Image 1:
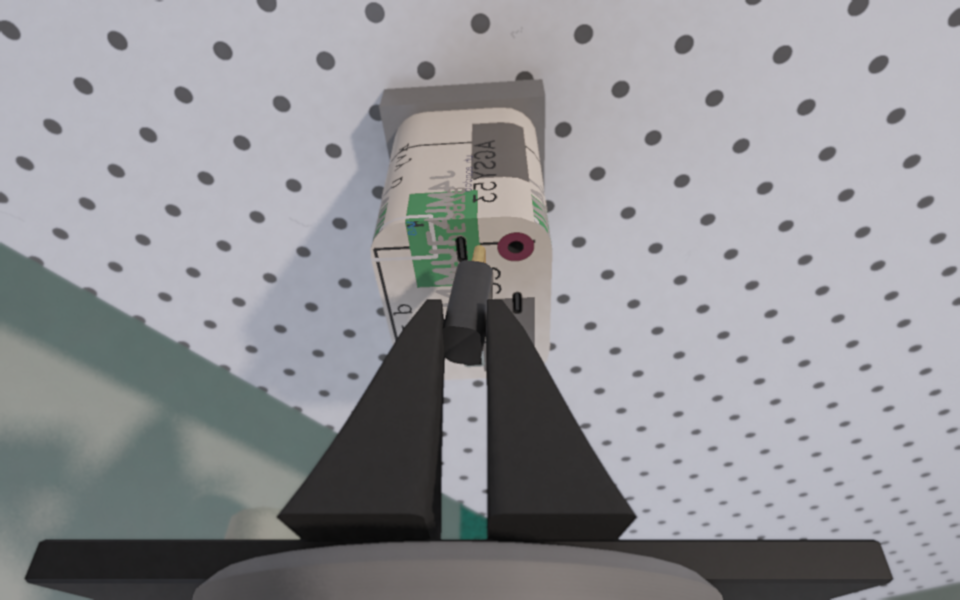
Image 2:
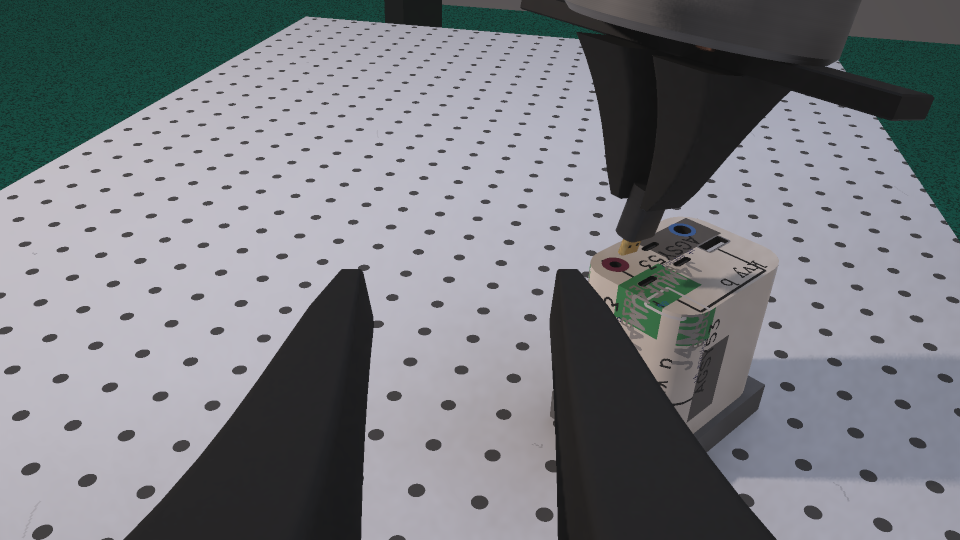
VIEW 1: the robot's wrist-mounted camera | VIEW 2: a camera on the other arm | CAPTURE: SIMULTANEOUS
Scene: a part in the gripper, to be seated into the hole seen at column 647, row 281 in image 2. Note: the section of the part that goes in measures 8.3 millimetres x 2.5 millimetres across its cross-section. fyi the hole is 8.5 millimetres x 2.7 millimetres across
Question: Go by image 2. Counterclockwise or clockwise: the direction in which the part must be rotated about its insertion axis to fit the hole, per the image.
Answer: counterclockwise
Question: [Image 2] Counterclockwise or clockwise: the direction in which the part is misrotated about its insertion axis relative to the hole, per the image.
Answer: clockwise
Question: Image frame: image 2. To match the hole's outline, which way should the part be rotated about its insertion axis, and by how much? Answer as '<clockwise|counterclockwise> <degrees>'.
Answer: counterclockwise 3.7
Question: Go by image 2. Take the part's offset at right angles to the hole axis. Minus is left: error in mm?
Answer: -7.8 mm
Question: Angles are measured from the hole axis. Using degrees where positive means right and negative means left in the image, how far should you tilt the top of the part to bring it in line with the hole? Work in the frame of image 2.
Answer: -11.5°
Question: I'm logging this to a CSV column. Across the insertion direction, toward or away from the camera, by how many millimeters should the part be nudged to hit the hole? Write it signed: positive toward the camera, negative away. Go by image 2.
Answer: -2.6
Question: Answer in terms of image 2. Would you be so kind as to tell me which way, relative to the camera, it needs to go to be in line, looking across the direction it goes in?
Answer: Away from the camera
